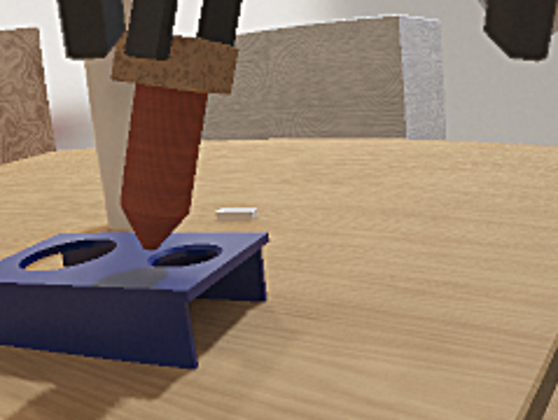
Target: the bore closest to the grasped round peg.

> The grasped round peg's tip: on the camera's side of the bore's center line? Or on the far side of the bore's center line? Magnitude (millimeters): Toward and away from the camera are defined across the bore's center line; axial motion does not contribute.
Unclear from this view: probably between 16.0 mm to the camera's side and 1.0 mm to the far side. I'd look again from closer, or from another side.

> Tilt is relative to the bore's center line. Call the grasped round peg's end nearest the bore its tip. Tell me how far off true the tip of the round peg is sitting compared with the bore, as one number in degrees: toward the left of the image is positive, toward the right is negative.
15.5°

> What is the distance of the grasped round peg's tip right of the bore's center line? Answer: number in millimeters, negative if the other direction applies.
-15.1

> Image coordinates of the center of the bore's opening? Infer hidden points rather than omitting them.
(184, 255)

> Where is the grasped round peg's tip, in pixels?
(149, 248)

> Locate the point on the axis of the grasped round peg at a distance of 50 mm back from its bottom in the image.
(164, 135)

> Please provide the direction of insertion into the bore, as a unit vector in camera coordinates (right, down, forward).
[0.09, 0.92, 0.39]

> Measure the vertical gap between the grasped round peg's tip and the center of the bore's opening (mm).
8.9 mm

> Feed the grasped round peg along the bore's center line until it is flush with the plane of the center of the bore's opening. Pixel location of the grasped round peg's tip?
(153, 267)
